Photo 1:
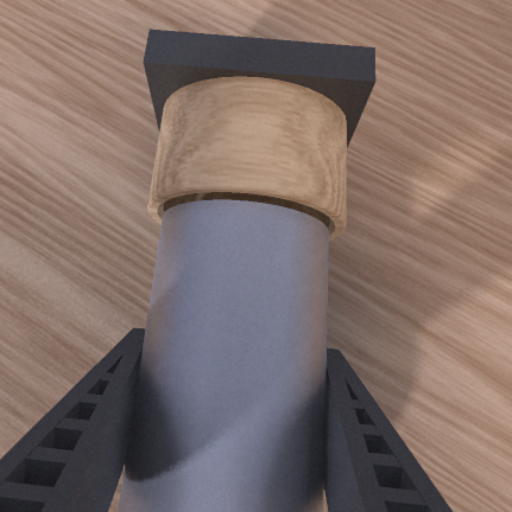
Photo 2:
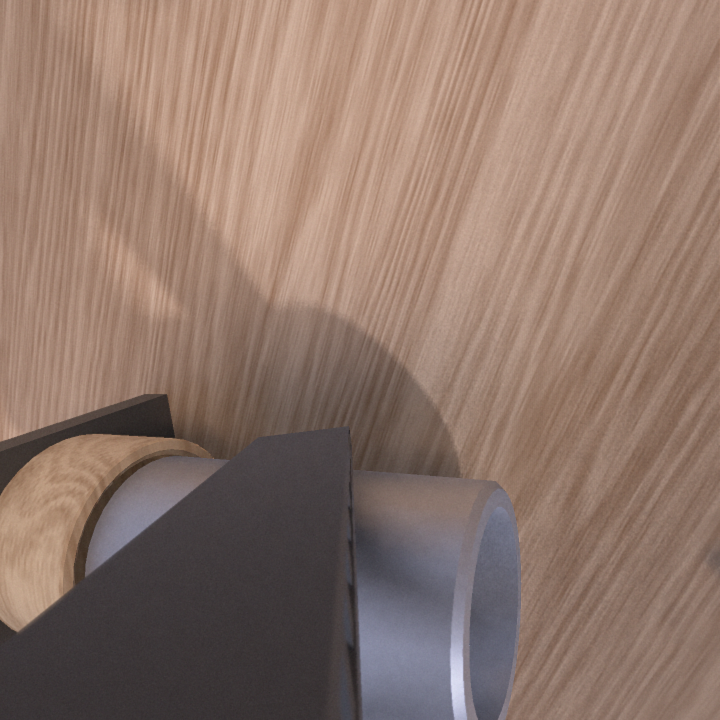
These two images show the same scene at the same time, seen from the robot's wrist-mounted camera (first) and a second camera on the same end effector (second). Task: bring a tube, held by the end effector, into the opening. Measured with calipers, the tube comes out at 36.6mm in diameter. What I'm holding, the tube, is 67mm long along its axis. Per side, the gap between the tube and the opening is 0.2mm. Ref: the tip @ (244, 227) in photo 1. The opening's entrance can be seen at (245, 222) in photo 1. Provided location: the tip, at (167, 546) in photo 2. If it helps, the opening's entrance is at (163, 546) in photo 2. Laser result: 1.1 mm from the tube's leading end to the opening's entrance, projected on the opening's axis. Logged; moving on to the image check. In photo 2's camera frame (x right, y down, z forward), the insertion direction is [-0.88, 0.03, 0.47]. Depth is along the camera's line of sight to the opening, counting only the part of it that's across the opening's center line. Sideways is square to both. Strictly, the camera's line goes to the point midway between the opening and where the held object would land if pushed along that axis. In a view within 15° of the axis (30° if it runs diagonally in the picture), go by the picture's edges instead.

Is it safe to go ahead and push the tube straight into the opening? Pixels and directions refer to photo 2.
Yes. It's lined up and straight, so push it straight in.
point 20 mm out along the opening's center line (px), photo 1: (237, 317)
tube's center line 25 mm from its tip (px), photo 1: (234, 349)
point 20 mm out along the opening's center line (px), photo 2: (239, 561)
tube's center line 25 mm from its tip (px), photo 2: (266, 565)
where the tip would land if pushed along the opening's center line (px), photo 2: (163, 546)
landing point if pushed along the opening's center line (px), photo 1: (245, 222)
